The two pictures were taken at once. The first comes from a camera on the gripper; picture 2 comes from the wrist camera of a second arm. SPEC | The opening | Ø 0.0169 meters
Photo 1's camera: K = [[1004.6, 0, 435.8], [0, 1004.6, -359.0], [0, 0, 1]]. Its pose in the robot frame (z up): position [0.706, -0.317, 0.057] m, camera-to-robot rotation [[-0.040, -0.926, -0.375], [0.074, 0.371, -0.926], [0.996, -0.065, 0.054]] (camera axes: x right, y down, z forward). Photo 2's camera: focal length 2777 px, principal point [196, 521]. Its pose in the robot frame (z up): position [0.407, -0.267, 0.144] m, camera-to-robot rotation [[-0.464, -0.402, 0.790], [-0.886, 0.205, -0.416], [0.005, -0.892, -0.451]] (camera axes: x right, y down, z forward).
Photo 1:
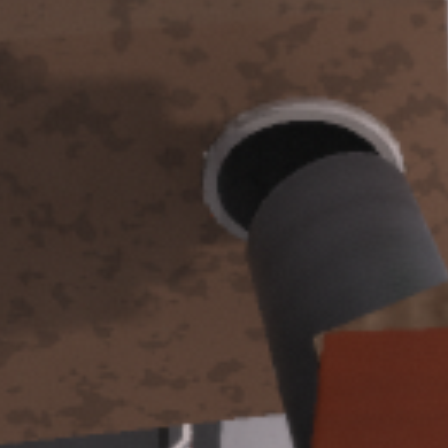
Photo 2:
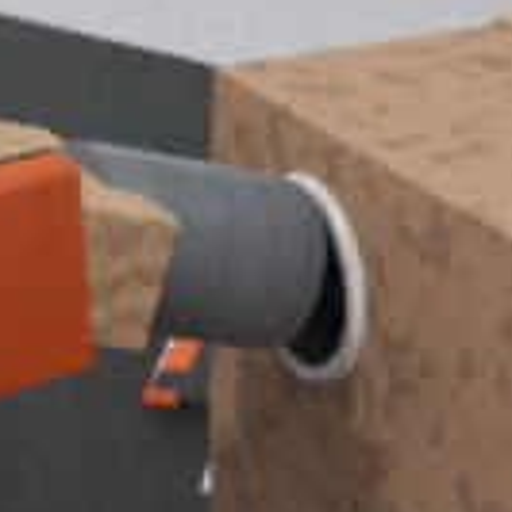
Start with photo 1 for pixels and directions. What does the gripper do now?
Tilt the held piece's tail end 18 degrees left and 3 degrees to the far side, pivoting on its tip. Move the held piece 0.0027 m left and 0.0007 m to the near side. Then push it straight in.
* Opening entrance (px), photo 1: [302, 183]
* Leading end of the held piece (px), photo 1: [328, 218]
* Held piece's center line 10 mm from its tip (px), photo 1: [360, 311]
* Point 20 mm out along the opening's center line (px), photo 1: [290, 398]
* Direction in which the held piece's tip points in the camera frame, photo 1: [-0.38, -0.33, 0.87]
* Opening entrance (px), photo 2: [301, 280]
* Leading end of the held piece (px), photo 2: [277, 264]
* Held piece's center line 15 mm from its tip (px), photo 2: [139, 243]
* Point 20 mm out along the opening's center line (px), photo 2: [111, 317]
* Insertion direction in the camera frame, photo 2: [0.89, -0.21, 0.42]
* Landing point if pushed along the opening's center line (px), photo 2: [307, 259]
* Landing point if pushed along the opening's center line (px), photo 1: [329, 188]
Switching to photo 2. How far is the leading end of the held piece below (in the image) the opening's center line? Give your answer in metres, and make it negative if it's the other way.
-0.0019
